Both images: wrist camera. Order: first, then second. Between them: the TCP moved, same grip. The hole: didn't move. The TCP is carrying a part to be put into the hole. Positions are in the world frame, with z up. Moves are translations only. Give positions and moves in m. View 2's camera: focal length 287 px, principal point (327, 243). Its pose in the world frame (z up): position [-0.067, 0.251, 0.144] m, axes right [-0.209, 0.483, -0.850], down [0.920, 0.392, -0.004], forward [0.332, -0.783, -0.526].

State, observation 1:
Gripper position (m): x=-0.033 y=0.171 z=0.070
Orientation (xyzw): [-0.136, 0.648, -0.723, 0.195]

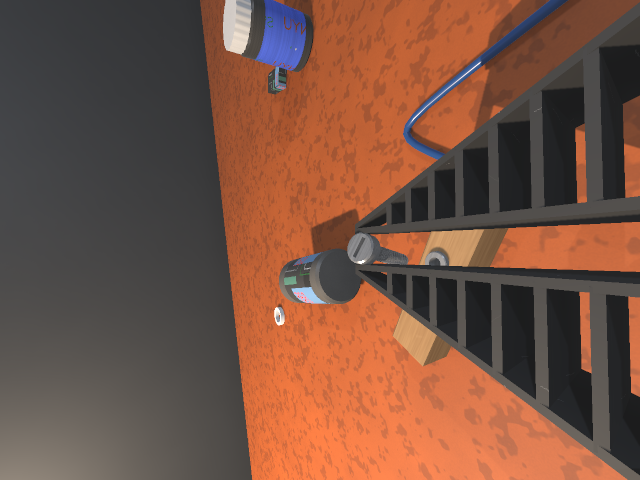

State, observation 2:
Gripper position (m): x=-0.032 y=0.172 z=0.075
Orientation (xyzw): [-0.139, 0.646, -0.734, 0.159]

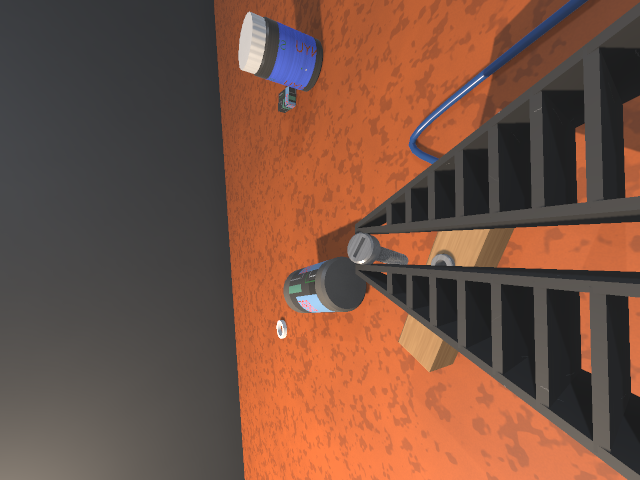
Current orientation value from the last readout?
[-0.139, 0.646, -0.734, 0.159]

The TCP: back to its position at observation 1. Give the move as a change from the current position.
x=-0.001 y=-0.001 z=-0.005

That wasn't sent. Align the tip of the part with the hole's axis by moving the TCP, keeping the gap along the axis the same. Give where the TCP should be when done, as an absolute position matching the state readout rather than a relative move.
x=-0.029 y=0.174 z=0.075

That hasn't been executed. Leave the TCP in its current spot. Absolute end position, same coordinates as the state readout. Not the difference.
x=-0.032 y=0.172 z=0.075
